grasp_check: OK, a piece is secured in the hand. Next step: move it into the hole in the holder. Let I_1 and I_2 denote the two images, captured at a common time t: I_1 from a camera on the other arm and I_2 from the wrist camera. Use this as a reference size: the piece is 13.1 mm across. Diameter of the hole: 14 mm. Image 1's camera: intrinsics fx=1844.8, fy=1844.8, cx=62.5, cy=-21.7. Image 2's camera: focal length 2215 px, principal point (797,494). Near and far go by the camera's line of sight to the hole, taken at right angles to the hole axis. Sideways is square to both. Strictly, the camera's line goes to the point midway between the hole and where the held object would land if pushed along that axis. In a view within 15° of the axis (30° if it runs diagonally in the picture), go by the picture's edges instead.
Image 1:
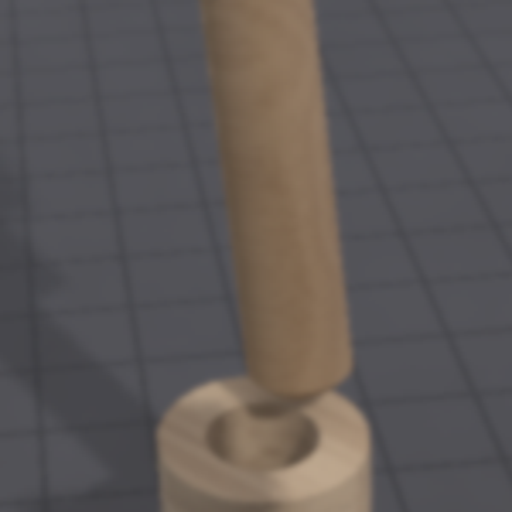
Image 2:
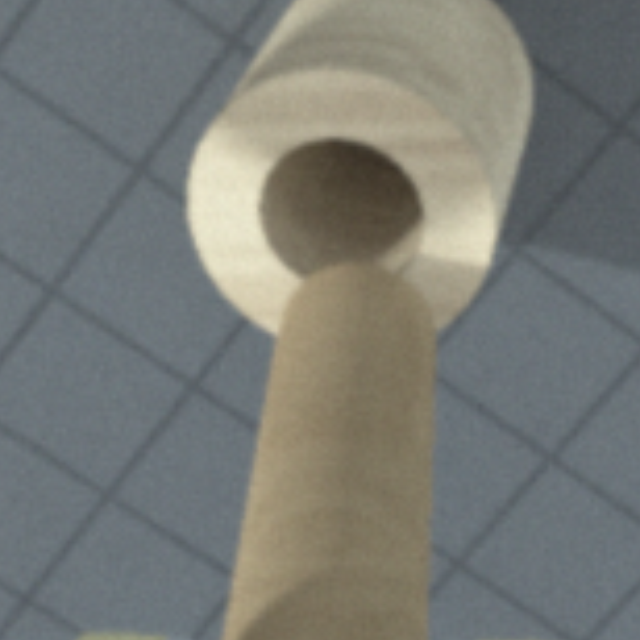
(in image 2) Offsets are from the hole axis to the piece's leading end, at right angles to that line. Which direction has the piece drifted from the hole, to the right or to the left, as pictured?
It has drifted to the right.
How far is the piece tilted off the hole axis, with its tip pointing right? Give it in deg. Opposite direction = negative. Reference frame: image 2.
-6
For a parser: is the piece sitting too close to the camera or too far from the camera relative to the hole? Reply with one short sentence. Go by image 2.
It is too far from the camera.
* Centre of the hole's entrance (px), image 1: (262,435)
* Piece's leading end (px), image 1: (301,378)
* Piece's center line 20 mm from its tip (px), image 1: (283,232)
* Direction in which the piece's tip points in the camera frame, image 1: [0.14, 0.95, 0.28]
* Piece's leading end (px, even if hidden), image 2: (359,326)
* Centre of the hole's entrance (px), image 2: (342,216)
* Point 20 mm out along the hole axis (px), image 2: (297,313)
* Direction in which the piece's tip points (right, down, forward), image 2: [-0.13, -0.48, 0.87]
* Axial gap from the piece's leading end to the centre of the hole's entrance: 3 mm
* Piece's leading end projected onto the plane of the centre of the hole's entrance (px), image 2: (365,310)
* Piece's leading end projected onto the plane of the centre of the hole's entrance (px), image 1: (301,401)
